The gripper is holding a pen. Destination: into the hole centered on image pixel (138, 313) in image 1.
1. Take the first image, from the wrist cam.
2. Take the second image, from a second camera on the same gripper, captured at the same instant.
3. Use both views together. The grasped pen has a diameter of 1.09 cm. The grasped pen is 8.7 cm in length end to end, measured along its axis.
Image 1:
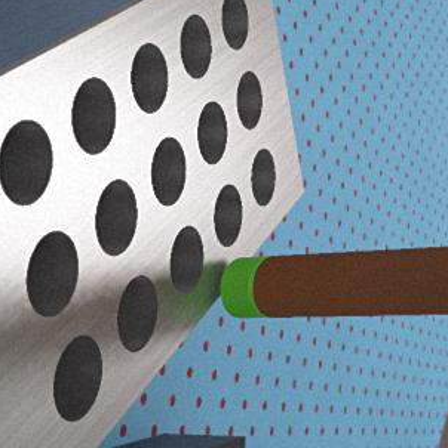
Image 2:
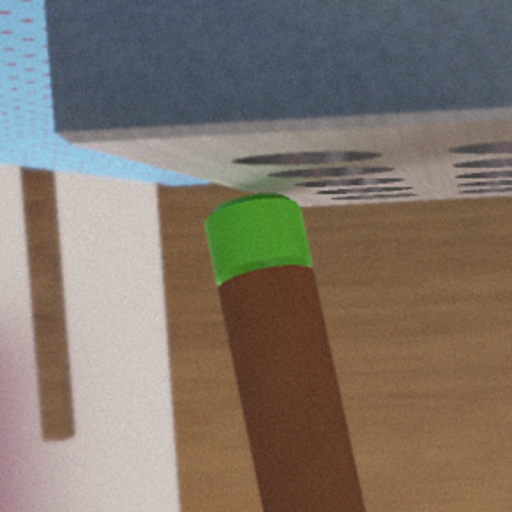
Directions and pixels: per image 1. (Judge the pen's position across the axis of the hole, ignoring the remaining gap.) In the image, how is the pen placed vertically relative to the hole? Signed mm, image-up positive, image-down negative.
+4.2 mm
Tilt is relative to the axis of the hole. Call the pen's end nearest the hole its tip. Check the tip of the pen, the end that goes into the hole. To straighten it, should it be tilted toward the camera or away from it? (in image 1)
Toward the camera
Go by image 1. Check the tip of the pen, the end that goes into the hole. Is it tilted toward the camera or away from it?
Away from it
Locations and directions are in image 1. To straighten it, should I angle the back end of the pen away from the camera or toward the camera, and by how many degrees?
Away from the camera, 17.8 degrees
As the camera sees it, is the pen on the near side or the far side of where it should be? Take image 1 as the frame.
the far side
